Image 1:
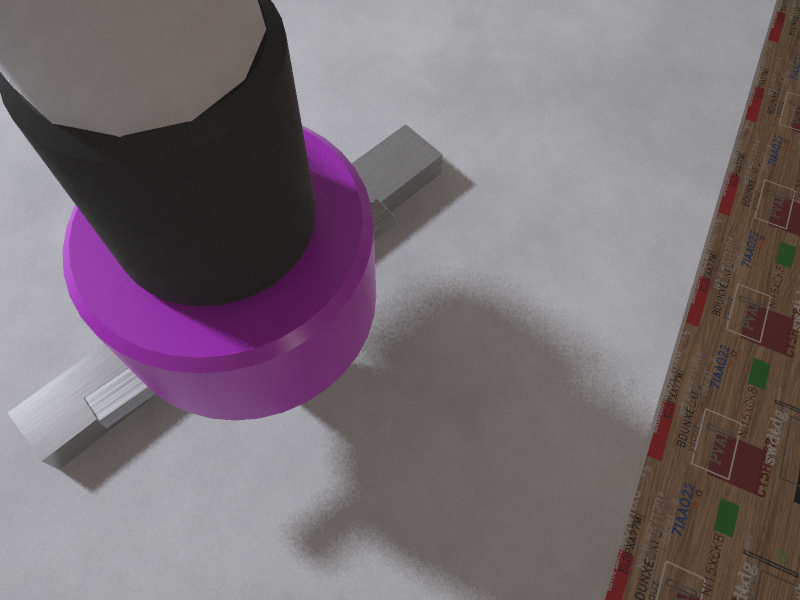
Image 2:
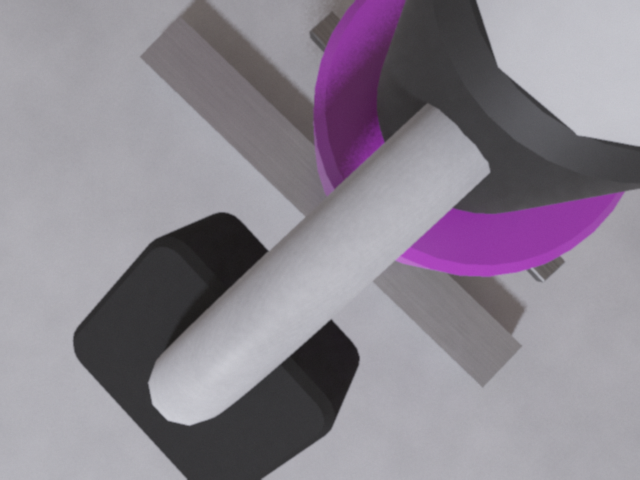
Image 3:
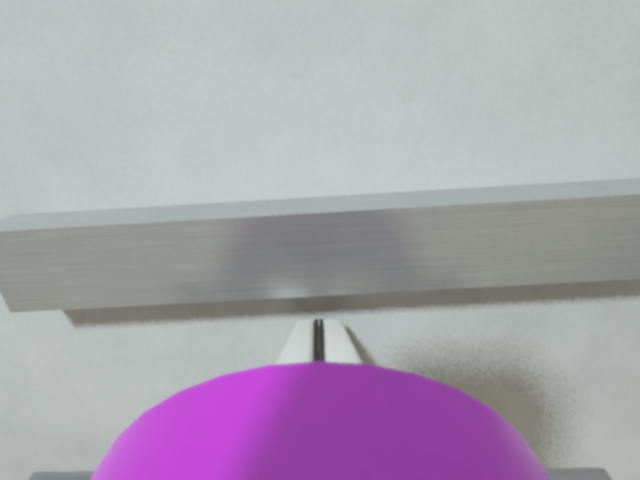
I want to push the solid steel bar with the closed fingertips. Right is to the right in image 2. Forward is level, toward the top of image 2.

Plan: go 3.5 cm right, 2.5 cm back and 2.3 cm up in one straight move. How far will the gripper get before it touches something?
All the way
